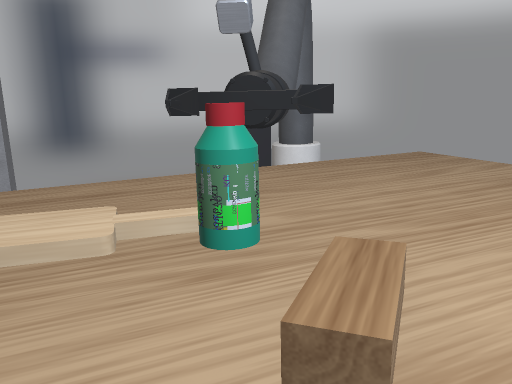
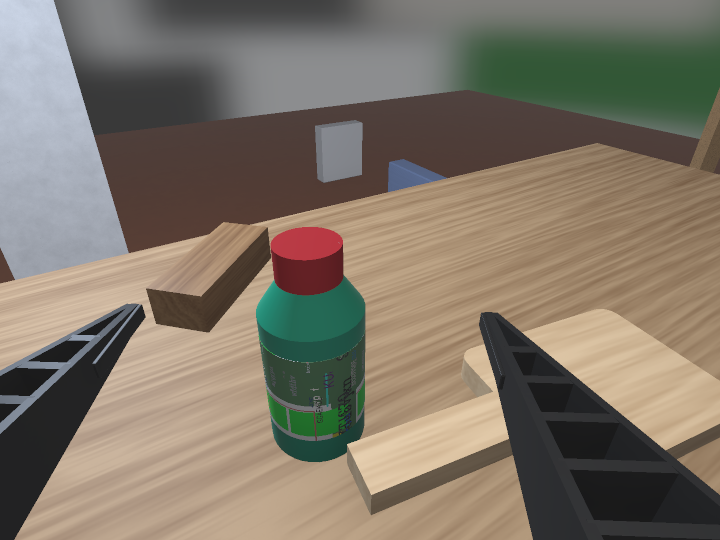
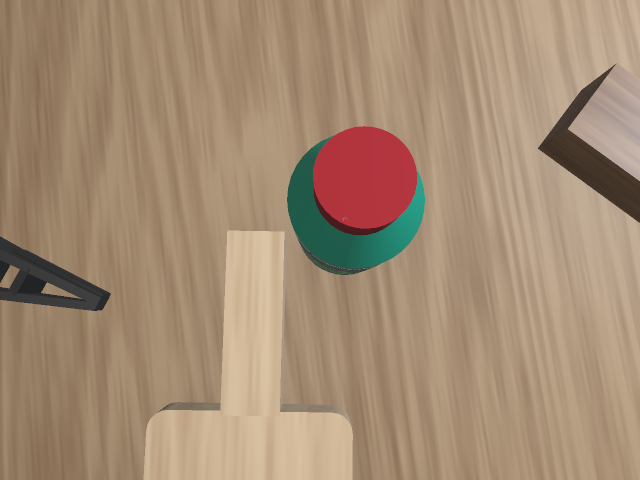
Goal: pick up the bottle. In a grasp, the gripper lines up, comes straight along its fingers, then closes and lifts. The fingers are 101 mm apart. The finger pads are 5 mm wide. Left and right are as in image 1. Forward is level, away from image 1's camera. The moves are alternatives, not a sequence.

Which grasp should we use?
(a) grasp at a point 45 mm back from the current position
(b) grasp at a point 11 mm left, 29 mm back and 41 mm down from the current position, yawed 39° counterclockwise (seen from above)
(a)

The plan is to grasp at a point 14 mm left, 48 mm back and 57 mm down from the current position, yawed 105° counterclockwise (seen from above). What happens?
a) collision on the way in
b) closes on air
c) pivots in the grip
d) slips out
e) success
a

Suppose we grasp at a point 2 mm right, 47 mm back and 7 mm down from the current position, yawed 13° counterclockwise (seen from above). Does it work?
Yes

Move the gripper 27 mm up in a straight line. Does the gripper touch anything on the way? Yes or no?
No

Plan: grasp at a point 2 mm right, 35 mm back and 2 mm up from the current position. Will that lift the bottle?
No

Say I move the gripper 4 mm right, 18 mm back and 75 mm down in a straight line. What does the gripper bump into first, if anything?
The table

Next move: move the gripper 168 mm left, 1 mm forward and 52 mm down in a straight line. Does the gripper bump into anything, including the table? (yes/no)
no
